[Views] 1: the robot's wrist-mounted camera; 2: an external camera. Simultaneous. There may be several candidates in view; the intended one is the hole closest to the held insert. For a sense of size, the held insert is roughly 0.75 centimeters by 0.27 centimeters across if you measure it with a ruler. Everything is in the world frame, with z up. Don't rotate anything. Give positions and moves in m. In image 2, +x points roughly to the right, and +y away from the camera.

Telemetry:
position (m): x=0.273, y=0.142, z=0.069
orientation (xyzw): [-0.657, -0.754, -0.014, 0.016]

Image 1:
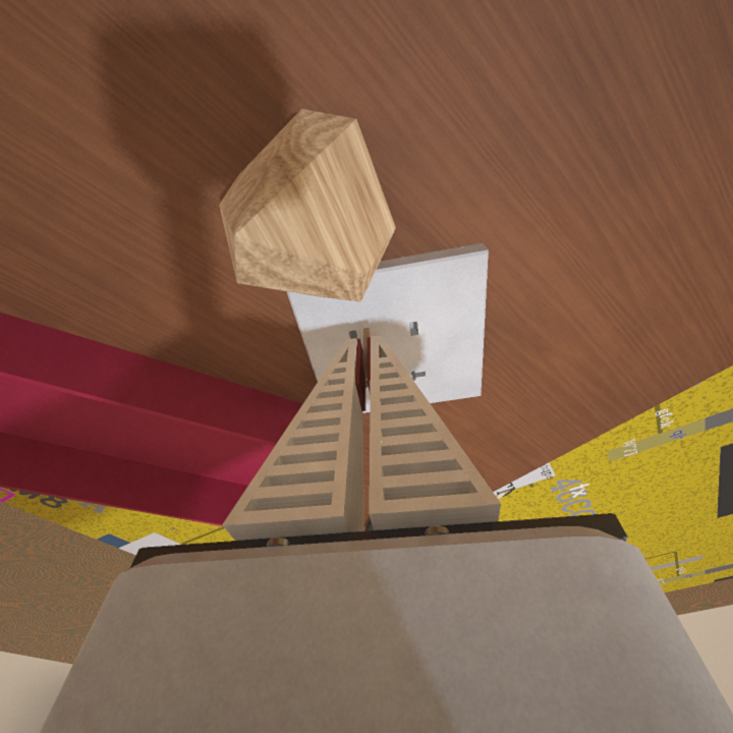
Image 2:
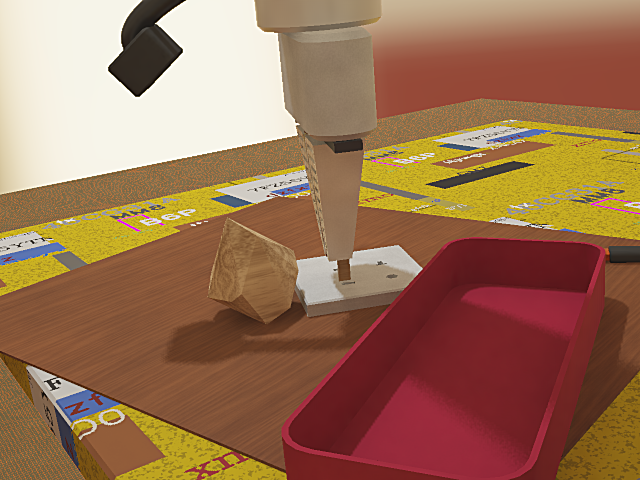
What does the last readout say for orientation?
[-0.657, -0.754, -0.014, 0.016]
